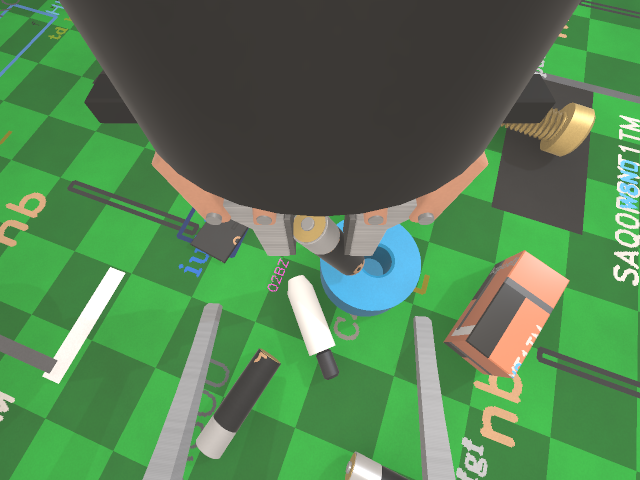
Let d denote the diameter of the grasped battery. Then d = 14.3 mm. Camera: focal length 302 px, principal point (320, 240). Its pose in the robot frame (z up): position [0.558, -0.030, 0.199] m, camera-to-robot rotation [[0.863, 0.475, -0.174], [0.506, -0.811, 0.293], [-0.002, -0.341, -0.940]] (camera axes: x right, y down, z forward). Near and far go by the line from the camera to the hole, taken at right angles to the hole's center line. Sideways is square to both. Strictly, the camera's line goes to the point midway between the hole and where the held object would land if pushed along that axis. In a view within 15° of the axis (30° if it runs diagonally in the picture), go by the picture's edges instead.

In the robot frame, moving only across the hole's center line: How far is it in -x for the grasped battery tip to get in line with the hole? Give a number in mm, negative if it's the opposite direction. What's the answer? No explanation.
-10.8
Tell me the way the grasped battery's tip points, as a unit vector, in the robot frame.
[0.33, 0.19, -0.92]
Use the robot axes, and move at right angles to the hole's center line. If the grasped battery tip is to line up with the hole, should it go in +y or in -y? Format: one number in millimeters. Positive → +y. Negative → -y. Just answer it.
9.3
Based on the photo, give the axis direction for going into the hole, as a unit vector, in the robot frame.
[0.00, 0.00, -1.00]
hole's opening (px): (376, 259)
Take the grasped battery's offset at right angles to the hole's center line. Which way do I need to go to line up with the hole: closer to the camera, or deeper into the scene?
Deeper into the scene.
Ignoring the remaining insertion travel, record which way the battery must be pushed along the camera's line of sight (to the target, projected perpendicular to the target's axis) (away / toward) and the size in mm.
Away, 8.7 mm
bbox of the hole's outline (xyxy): [361, 245, 392, 275]
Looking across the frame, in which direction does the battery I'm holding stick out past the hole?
To the left.
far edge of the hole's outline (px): (382, 246)
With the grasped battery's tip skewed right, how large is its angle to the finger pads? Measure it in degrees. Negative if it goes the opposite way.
23
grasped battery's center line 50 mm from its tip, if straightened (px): (364, 221)
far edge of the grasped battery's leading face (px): (356, 248)
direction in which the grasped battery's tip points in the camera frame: [0.38, 0.32, 0.87]
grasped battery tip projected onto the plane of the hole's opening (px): (349, 264)
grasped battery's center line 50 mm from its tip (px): (308, 224)
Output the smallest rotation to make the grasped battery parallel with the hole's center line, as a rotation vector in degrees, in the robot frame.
[-11, 19, 0]
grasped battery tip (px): (350, 261)
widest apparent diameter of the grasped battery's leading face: 29 px
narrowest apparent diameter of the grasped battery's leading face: 27 px
